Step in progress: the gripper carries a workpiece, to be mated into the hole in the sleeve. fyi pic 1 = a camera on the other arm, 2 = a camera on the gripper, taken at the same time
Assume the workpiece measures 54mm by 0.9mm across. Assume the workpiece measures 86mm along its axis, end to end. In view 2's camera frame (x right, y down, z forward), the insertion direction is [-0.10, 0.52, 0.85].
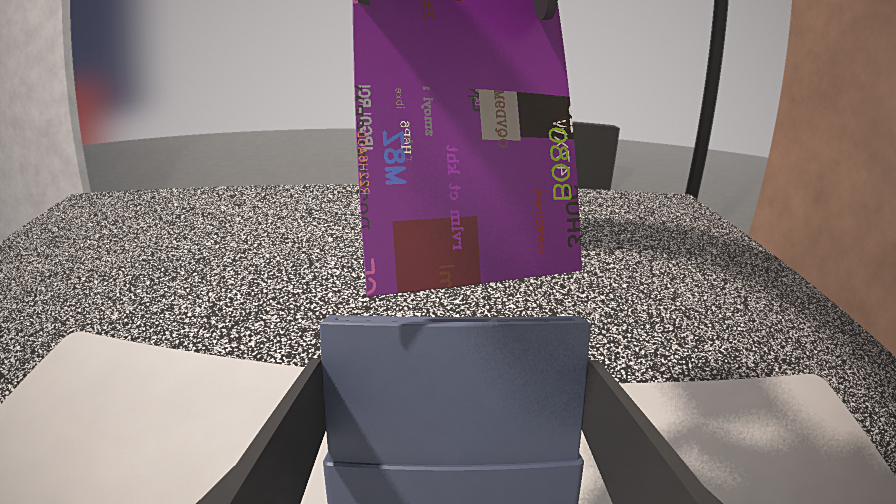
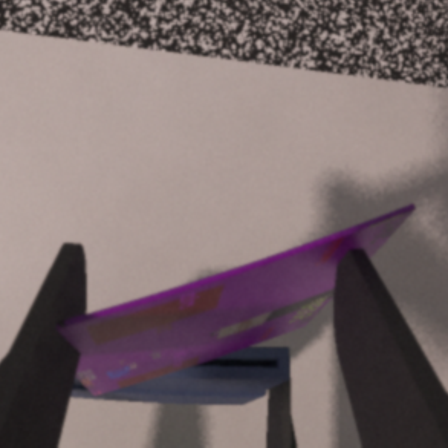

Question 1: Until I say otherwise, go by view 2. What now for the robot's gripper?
Swing the workpiece's rear end 4° right, pivoting on its tip. Roll it 20° clockwise, as seen from its rear end. Shift the workpiece 6.5 mm left and 1.3 mm up in the image. Then slide it straight in.

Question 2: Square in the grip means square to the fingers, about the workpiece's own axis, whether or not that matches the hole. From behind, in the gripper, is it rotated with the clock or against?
against

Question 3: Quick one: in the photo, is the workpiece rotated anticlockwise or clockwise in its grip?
It's rotated anticlockwise in its grip.
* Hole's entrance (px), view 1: (455, 320)
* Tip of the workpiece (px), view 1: (485, 283)
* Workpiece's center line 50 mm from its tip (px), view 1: (470, 66)
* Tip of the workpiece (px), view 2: (201, 361)
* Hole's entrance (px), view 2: (171, 360)
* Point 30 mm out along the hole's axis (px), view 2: (183, 342)
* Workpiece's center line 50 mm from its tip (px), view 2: (215, 323)
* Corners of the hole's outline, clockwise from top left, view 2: (64, 349), (276, 359), (276, 366), (63, 357)
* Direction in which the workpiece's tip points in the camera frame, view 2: [-0.03, 0.53, 0.85]
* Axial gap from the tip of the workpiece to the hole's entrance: 8.9 mm
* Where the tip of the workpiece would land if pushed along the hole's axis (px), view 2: (196, 365)
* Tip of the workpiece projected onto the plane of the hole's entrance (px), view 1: (484, 321)

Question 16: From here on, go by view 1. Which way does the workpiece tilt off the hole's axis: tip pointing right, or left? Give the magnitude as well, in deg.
Right, 4°
